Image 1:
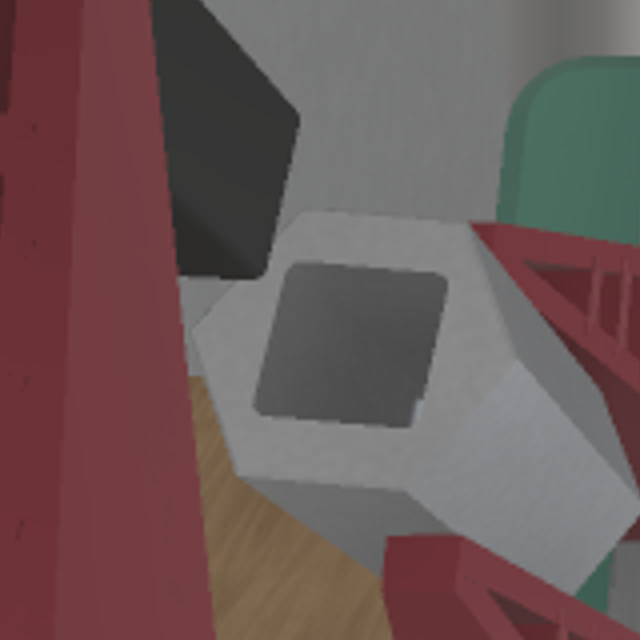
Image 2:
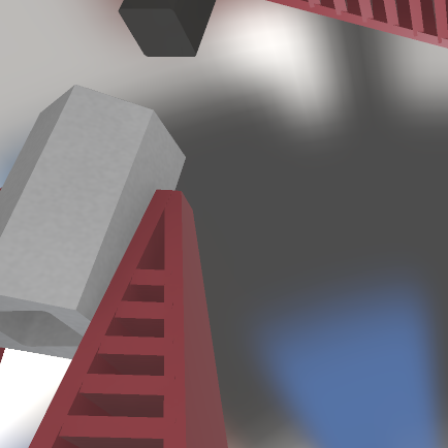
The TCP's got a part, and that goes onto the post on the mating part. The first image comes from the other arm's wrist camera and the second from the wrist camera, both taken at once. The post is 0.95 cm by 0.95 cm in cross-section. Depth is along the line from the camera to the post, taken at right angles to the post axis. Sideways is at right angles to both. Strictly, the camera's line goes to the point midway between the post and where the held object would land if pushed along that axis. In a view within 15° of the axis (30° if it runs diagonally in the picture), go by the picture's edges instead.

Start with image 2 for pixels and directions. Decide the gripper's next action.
It's lined up and straight, so guide it straight on.
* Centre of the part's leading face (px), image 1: (351, 343)
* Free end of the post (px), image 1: (189, 188)
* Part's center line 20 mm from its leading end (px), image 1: (452, 440)
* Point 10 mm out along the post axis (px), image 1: (264, 259)
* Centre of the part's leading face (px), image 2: (116, 134)
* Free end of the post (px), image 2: (158, 33)
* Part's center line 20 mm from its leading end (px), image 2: (72, 239)
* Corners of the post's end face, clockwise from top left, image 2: (116, 9), (172, 8), (197, 56), (145, 56)
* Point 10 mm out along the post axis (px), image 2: (142, 73)
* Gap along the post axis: 2.39 cm
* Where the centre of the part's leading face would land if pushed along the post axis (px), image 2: (158, 33)
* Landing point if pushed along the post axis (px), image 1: (190, 188)
